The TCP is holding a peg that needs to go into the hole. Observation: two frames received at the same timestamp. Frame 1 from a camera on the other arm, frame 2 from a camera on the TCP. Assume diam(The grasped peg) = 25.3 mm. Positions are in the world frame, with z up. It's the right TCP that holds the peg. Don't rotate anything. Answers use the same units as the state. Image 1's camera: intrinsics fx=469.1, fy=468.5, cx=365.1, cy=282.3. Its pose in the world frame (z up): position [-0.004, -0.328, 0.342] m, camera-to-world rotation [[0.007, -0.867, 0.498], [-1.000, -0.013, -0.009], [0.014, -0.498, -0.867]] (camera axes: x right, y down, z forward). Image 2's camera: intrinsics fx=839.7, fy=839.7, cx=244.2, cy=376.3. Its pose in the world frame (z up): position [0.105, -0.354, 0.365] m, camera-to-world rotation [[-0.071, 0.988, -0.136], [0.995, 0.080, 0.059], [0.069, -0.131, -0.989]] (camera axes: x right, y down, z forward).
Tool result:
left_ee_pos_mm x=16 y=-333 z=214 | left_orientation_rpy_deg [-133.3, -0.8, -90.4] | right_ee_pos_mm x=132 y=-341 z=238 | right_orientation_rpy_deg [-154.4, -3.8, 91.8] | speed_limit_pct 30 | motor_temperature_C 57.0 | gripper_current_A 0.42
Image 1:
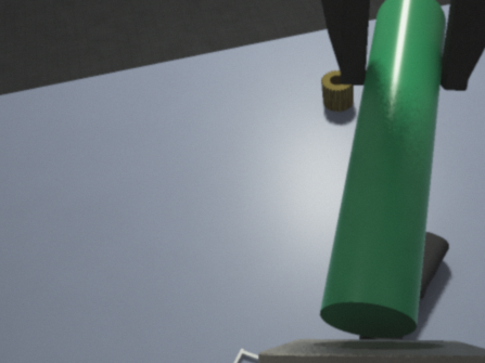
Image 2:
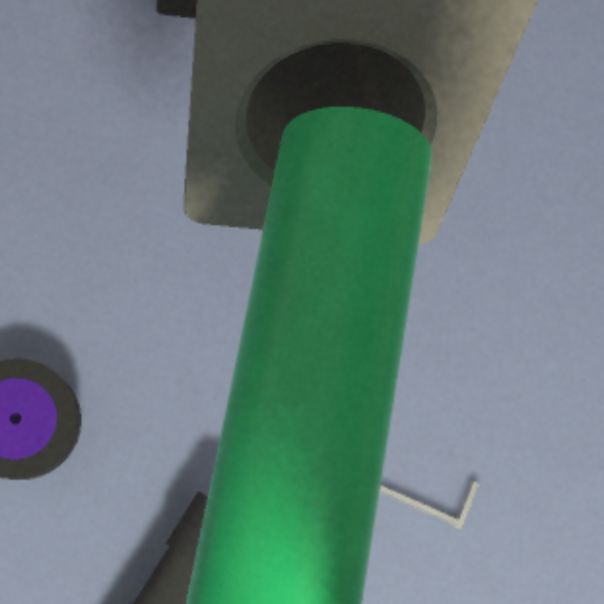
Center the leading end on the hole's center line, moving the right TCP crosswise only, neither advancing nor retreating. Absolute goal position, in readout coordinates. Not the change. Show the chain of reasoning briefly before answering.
Now at x=132 y=-341 z=238
Move by x=0 y=-3 z=-1
x: 132 + 0 = 132
y: -341 - 3 = -344
z: 238 - 1 = 237
Answer: x=132 y=-344 z=237
